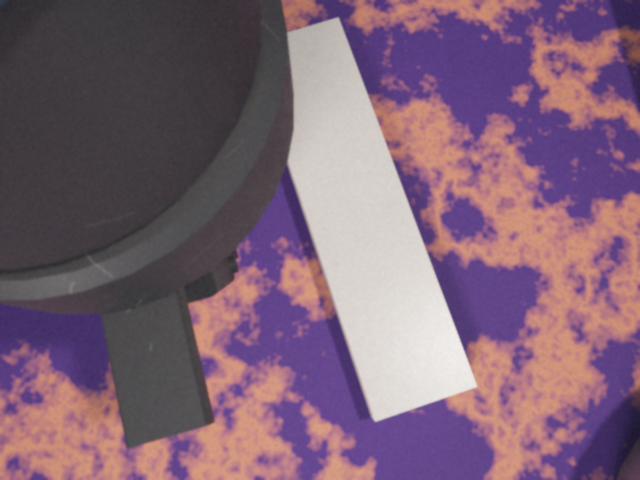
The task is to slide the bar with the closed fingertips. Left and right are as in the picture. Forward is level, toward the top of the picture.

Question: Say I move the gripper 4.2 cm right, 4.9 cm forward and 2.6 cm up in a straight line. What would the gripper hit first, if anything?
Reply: Nothing
